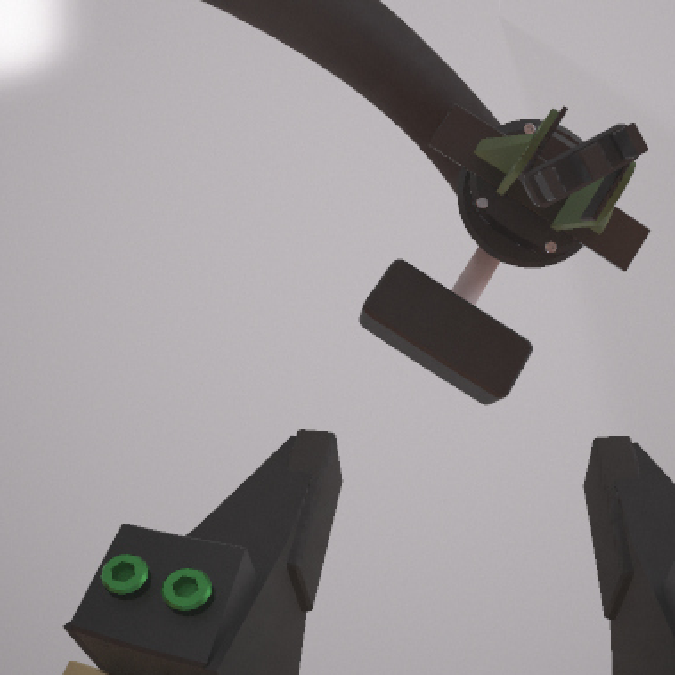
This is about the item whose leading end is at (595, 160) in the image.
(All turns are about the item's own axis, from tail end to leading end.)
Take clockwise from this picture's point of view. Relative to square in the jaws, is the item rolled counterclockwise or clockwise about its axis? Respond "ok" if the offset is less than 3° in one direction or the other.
clockwise
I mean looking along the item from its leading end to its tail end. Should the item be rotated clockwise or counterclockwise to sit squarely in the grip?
counterclockwise
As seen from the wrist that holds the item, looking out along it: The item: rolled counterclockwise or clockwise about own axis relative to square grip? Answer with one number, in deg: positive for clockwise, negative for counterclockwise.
-30
